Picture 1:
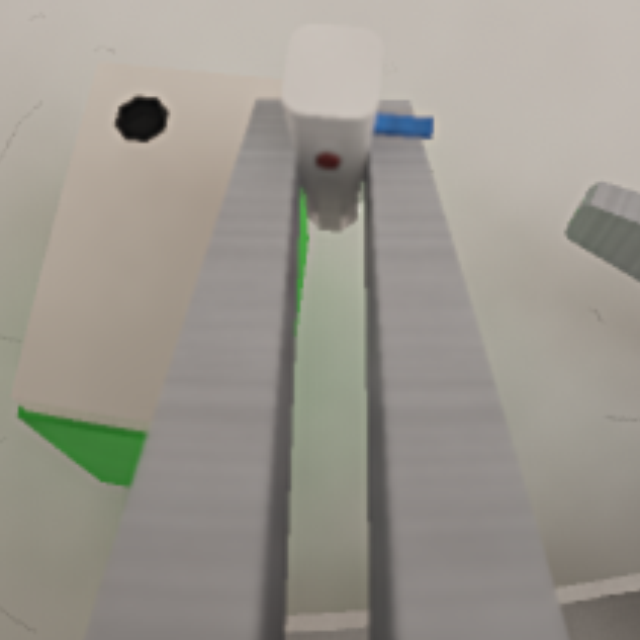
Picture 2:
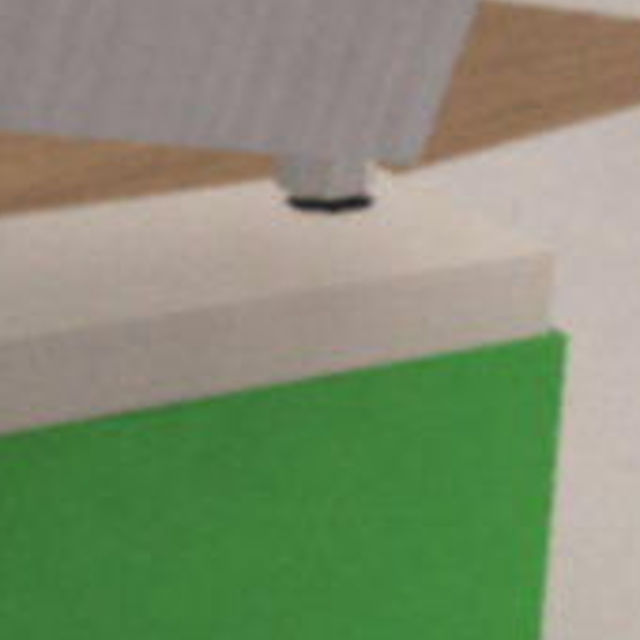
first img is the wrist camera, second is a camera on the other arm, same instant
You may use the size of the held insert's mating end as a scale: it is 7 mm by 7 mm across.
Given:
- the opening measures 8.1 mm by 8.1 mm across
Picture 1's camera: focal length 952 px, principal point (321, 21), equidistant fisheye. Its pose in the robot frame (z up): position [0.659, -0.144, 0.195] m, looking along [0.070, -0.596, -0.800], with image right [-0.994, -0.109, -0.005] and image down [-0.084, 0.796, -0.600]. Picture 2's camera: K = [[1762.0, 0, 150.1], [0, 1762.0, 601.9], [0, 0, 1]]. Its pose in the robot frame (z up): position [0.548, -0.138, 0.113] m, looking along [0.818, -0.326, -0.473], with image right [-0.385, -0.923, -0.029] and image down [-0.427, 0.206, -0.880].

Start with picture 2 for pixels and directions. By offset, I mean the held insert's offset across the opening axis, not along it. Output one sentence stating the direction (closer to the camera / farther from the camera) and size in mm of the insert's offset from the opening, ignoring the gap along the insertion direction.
The insert is 36.8 mm closer to the camera.
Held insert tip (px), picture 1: (332, 209)
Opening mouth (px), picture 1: (141, 118)
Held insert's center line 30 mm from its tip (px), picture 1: (333, 89)
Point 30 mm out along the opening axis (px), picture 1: (106, 2)
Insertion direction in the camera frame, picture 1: [0.01, 0.60, 0.80]
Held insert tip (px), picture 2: (325, 186)
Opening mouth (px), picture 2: (329, 201)
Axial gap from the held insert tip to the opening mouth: 11.3 mm
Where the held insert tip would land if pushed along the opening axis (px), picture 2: (322, 330)
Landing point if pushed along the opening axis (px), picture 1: (332, 242)
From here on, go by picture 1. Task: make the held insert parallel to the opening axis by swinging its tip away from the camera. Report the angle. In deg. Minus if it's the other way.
0
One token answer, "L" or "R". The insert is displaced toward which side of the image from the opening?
R
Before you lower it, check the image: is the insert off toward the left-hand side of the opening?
No
